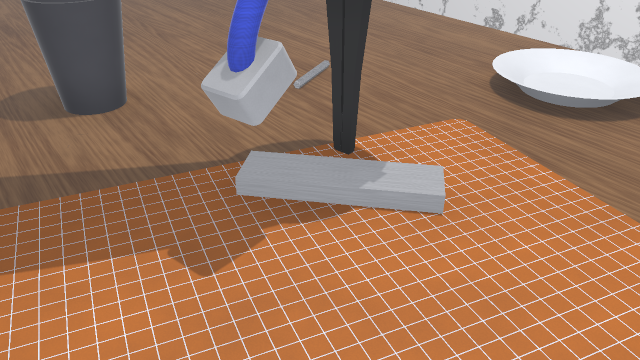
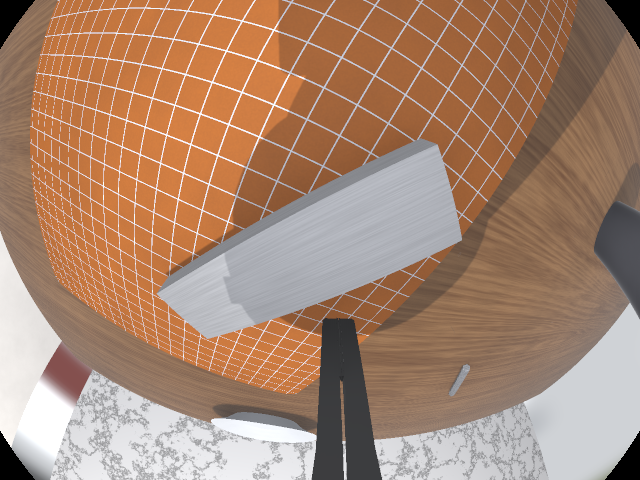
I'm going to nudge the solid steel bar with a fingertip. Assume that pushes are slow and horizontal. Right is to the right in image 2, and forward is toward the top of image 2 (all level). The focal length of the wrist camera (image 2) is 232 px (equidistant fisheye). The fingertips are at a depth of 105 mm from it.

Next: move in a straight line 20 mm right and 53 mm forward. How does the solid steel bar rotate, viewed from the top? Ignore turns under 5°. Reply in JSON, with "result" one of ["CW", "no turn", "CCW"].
{"result": "CCW"}
